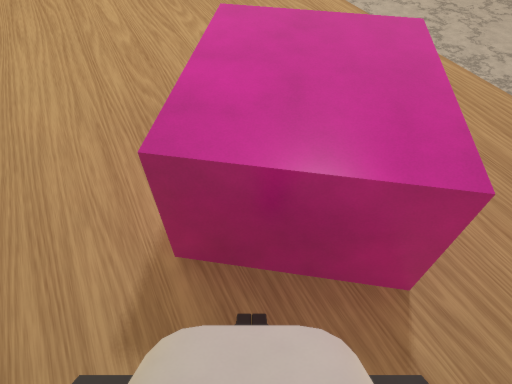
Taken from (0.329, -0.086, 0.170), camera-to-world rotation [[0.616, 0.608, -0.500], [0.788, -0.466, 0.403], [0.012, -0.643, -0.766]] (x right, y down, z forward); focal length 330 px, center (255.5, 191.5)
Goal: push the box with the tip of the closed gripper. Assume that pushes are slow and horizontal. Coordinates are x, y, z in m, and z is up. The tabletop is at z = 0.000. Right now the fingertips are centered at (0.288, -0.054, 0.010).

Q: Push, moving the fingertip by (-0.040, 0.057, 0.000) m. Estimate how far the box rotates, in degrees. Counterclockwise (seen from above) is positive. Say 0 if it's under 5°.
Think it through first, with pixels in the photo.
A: The push goes from (251, 324) to (286, 212).
In the photo, it goes mostly up.
The center of mass is at (305, 131). Projected to the push's height, it's at (299, 167).
The push's line passes through the center of mass.
Pushing up, through the center of mass, slides it with almost no turn.
Answer: 0
